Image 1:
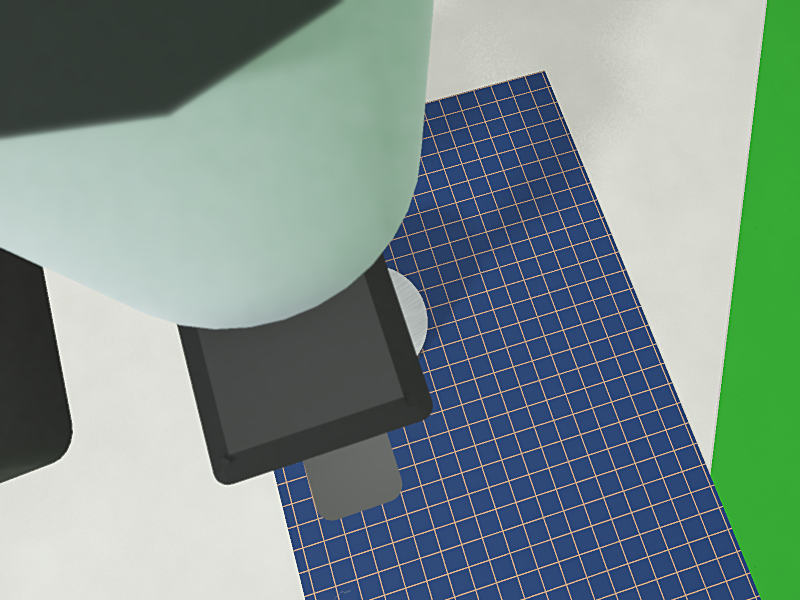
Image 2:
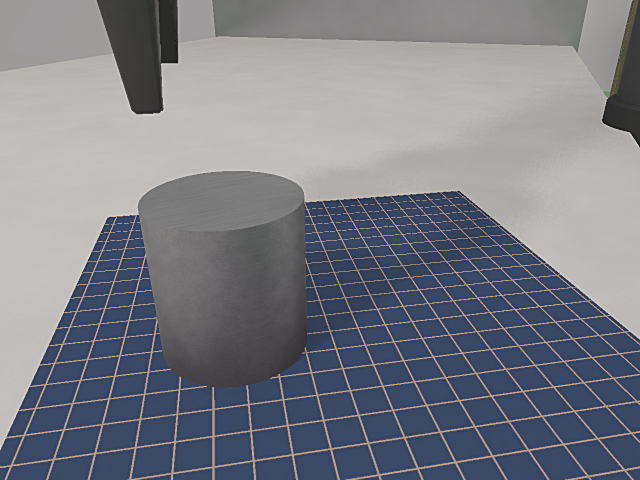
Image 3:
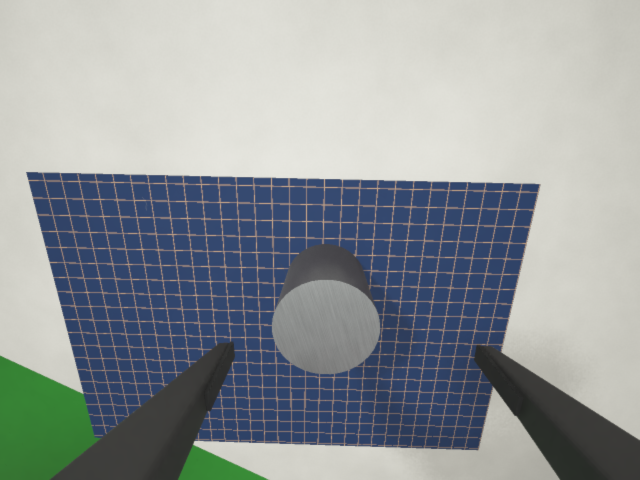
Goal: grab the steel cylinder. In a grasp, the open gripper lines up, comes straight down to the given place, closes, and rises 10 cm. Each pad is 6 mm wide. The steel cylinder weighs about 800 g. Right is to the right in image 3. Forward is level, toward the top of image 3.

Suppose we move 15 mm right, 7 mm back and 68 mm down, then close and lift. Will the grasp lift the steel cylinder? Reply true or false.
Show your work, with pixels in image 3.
Open fingertips: [297, 282] and [438, 283]
Their height above the table: 18 mm
Way in: a finger hits the steel cylinder at [289, 308].
Answer: false

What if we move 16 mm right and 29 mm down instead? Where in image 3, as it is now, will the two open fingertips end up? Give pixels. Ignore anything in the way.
[290, 306] and [477, 308]

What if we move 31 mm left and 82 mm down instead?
[224, 262] and [355, 263]

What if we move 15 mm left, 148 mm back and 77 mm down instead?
[262, 452] and [371, 454]

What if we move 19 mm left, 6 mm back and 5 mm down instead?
[187, 353] and [411, 356]
